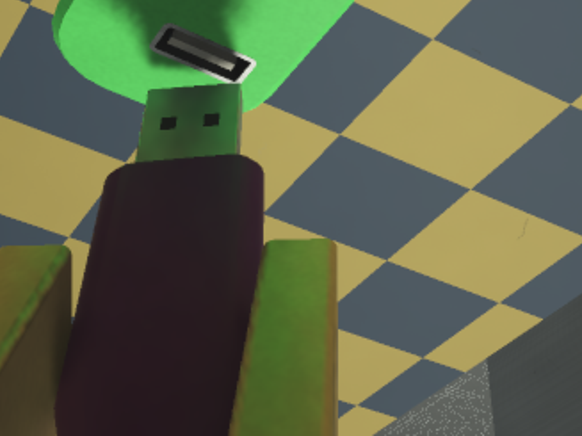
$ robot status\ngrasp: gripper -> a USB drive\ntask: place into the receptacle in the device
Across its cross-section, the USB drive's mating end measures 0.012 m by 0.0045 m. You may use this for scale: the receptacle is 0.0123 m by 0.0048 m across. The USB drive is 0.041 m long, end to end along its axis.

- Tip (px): (196, 96)
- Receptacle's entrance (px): (203, 54)
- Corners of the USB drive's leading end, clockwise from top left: (147, 88), (240, 80), (243, 104), (152, 111)
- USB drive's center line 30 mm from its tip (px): (165, 350)
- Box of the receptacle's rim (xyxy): [153, 26, 252, 82]
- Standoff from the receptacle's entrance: 3.2 mm
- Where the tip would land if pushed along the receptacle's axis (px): (201, 76)
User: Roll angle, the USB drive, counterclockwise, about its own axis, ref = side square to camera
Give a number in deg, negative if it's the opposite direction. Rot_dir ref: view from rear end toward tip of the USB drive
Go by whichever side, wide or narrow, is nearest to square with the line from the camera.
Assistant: +10
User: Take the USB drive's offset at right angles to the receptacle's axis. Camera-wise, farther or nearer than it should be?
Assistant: Farther
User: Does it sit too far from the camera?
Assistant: Yes.
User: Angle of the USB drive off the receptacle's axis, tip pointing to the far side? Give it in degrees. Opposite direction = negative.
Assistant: +3
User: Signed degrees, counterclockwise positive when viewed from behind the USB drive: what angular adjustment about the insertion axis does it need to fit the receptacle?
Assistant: -32
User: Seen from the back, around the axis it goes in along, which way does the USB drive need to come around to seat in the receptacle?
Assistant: Clockwise
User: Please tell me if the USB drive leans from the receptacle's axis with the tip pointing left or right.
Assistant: Left
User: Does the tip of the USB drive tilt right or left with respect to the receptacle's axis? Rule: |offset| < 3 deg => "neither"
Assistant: Left
